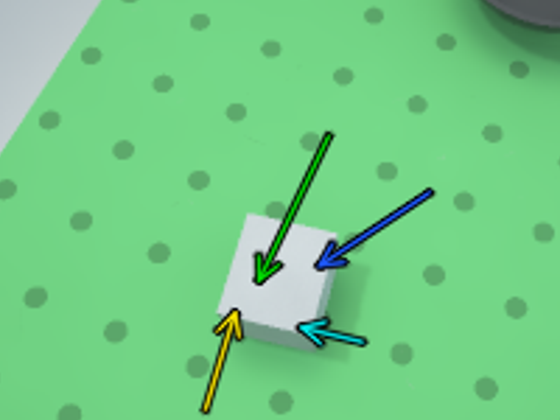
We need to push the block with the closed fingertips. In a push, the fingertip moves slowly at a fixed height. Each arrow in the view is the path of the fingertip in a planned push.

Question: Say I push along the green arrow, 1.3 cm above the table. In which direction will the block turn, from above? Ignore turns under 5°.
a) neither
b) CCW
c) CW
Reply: b
